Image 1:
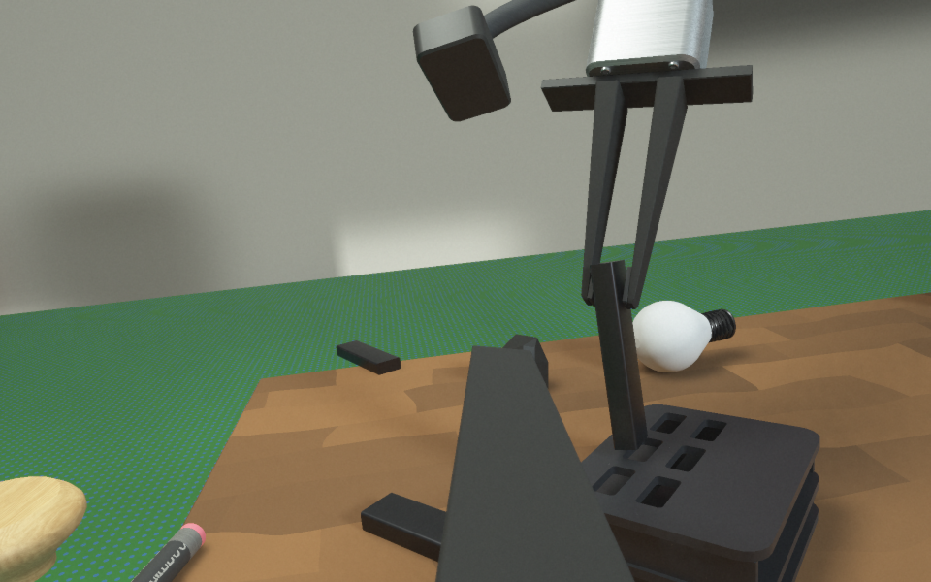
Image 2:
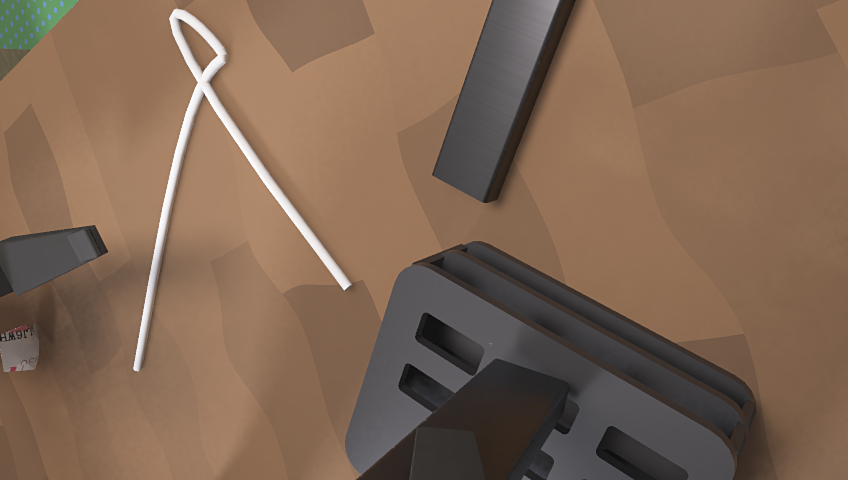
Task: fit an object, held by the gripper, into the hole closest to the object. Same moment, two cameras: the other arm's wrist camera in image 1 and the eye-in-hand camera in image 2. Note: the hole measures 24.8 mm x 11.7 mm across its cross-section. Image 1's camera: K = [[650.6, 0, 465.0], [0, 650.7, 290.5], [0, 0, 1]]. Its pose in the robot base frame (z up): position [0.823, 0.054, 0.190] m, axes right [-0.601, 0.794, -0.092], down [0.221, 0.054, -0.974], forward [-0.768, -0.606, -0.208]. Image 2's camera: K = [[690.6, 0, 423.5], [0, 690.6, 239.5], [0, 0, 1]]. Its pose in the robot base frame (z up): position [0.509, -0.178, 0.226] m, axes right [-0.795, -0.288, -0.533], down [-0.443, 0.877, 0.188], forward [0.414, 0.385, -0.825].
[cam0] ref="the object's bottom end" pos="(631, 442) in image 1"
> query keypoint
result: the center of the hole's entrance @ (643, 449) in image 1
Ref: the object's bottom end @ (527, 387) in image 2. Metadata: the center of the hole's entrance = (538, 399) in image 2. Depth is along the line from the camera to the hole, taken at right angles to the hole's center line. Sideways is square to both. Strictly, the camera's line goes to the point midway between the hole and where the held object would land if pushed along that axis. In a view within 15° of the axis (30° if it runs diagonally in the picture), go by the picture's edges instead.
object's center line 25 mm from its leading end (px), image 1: (624, 391)
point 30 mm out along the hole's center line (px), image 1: (640, 390)
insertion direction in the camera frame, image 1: [0.09, 0.97, 0.21]
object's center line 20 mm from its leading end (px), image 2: (508, 408)
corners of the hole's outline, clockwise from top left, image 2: (510, 363), (581, 406), (566, 436), (498, 393)
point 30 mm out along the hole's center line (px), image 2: (494, 441)
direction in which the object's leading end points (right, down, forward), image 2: [0.39, -0.11, 0.91]
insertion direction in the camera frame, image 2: [0.53, -0.19, 0.82]
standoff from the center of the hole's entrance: 4.2 mm
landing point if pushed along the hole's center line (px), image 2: (532, 382)
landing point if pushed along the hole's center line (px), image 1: (631, 450)
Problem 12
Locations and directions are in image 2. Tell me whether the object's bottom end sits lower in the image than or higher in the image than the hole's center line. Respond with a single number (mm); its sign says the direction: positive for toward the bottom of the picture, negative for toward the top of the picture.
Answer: -4.9
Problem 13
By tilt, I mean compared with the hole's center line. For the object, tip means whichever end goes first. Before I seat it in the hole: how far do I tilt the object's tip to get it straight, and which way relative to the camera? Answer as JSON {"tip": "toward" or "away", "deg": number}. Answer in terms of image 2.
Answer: {"tip": "toward", "deg": 10}
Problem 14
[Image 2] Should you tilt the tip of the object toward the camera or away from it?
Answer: toward
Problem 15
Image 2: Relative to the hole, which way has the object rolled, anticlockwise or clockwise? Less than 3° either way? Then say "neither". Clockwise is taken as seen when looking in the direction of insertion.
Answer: anticlockwise
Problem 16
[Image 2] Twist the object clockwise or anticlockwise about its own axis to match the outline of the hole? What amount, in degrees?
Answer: 11° clockwise
